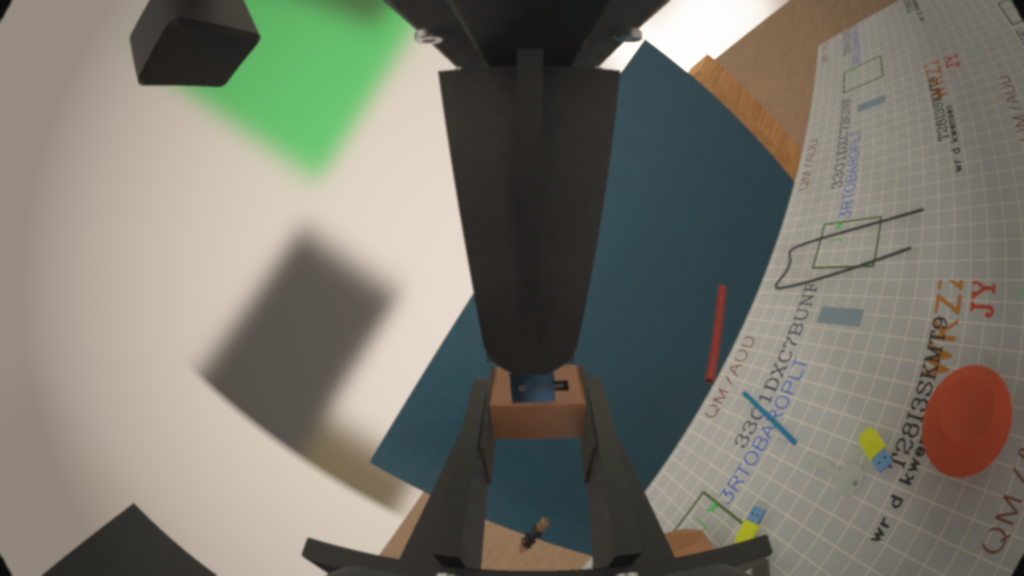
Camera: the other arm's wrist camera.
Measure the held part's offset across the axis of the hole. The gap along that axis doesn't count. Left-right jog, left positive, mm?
-4 mm
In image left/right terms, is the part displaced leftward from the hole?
Yes
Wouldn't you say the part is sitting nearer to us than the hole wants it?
Yes
